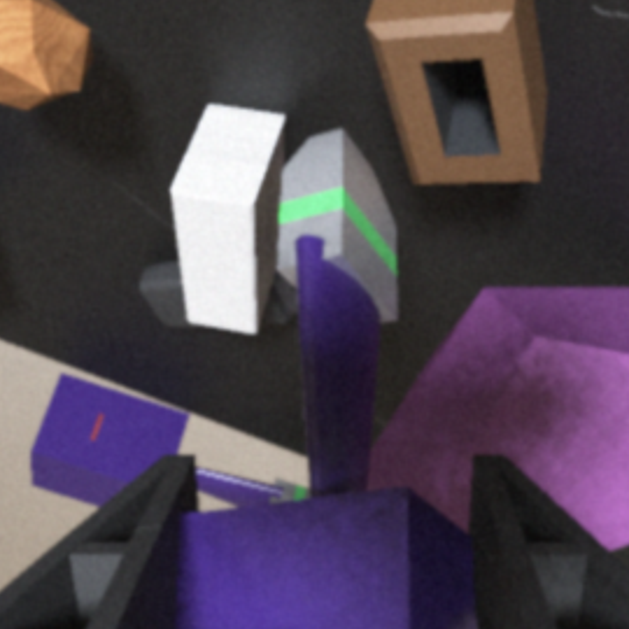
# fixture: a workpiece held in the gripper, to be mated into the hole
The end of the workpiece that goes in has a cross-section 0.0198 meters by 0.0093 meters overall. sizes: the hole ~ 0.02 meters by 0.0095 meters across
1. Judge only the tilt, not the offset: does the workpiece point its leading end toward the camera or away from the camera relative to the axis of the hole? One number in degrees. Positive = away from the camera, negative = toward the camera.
-7.5
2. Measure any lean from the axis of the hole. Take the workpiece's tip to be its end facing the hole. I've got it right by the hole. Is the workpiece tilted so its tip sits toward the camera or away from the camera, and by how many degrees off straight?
Tip toward the camera, 7.5°
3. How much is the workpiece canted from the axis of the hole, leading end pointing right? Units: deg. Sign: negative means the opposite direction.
-11.4
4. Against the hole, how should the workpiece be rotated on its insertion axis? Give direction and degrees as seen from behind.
Clockwise 8.1°
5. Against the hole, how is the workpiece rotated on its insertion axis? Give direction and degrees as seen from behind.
Anticlockwise 8.1°
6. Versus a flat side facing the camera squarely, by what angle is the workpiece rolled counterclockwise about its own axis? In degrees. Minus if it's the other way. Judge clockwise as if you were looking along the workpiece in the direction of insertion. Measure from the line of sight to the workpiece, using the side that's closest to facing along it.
+24.8
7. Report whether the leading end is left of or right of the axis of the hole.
Left
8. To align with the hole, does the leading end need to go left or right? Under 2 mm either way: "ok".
Right
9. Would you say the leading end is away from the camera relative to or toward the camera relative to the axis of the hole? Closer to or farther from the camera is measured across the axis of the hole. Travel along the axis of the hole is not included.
Away
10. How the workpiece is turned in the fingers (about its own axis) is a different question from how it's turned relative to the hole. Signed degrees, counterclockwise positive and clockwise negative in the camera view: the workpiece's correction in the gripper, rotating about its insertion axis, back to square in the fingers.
-23.4°
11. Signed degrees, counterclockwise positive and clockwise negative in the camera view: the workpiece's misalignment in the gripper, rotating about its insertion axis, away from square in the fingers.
23.4°
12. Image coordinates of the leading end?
[342, 154]
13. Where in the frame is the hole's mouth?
[462, 109]
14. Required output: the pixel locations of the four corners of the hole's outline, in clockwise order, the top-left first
[420, 62], [482, 58], [501, 155], [444, 156]
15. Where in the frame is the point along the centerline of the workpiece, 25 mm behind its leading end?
[340, 294]
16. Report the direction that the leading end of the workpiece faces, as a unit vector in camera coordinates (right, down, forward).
[0.00, -0.96, 0.30]
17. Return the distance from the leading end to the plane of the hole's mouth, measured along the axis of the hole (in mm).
11.7 mm
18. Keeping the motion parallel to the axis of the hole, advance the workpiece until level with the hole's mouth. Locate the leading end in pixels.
[356, 106]
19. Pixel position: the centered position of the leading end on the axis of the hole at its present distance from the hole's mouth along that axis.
[454, 158]
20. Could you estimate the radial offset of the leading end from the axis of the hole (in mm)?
17.2 mm
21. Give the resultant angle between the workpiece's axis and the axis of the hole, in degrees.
13.6°
